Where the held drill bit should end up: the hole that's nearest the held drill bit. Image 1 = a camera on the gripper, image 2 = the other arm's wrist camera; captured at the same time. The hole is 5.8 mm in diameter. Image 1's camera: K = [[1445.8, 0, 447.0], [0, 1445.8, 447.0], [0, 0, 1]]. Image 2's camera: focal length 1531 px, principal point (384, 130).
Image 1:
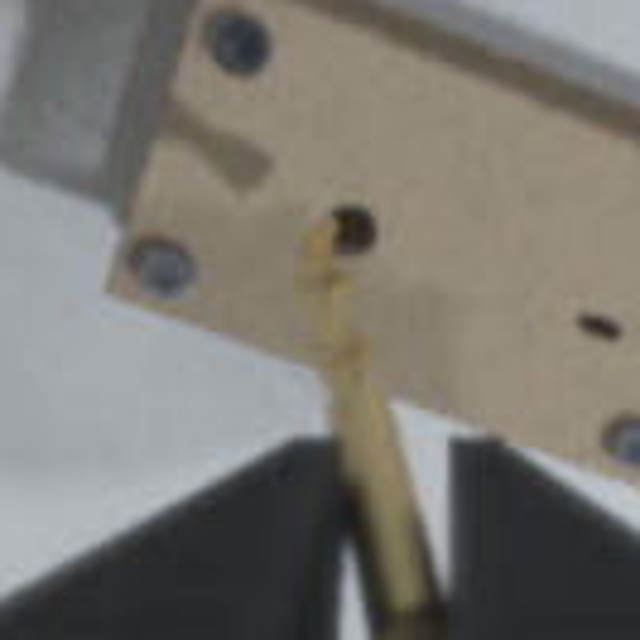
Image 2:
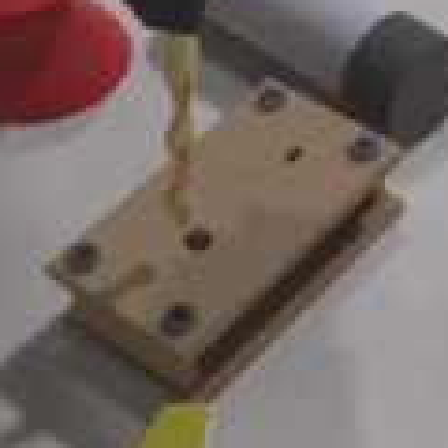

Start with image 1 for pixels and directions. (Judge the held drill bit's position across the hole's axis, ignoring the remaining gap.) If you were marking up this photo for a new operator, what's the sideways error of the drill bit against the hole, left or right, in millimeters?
Left, 3 mm
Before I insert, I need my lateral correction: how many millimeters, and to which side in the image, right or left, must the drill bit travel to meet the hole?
3 mm, right
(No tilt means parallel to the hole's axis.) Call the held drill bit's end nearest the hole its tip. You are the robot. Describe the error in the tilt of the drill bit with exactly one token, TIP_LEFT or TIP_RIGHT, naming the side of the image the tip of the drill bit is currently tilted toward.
TIP_LEFT
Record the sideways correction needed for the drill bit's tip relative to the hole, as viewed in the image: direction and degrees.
Right, 11°
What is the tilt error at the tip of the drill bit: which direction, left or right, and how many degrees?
Left, 11°
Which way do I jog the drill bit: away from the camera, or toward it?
away
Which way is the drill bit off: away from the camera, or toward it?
toward
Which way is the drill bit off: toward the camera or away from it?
Toward the camera, 1 mm.
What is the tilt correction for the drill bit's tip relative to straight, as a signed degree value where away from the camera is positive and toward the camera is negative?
+2°
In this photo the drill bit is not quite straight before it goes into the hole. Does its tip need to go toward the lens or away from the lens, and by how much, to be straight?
Away from the lens, 2°
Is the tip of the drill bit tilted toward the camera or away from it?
toward
